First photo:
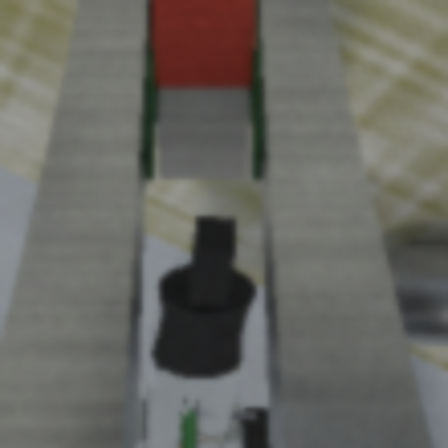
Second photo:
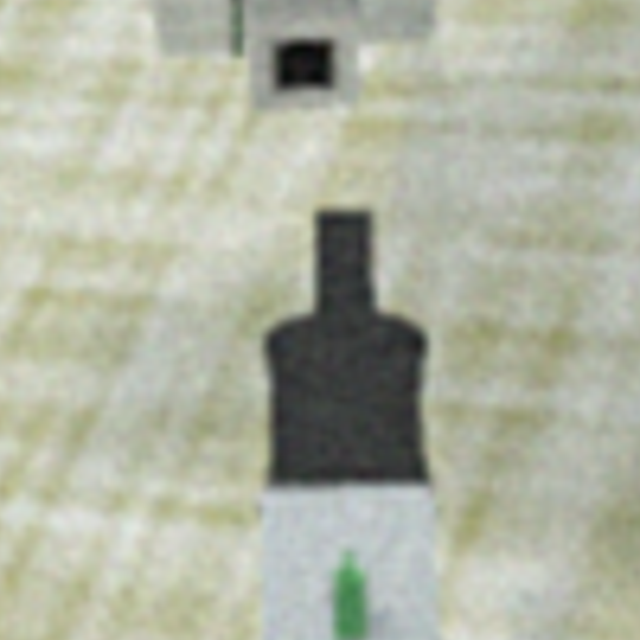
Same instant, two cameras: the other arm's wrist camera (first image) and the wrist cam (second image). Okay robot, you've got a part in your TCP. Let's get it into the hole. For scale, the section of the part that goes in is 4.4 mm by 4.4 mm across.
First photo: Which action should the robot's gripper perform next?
Tilt the part's rear end 5 degrees right and 2 degrees closer to the camera, pivoting on its tip. Shift the part 1.4 mm left and 2.3 mm closer to the camera. Then slide it straight in.
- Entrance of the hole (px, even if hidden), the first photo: [203, 145]
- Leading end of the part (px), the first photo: [216, 232]
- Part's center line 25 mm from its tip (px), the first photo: [198, 345]
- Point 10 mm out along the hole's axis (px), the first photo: [203, 207]
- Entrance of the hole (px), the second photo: [304, 65]
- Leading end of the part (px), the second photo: [343, 230]
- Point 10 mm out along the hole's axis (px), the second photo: [315, 144]
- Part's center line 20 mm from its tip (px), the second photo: [347, 429]
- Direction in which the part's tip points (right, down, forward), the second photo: [0.01, -0.68, 0.73]
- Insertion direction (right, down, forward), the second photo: [-0.07, -0.64, 0.76]
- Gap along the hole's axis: 17.5 mm
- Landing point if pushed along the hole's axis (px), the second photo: [323, 87]
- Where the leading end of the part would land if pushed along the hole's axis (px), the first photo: [217, 127]

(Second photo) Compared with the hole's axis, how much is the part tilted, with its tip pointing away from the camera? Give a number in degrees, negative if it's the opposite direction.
-2

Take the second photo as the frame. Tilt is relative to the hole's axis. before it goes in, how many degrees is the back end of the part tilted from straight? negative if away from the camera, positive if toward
-2°

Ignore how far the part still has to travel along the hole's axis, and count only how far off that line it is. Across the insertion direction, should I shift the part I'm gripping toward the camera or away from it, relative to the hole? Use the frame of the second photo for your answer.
I should shift it toward the camera.

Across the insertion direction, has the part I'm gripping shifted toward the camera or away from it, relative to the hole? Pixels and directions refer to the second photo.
It has shifted away from the camera.
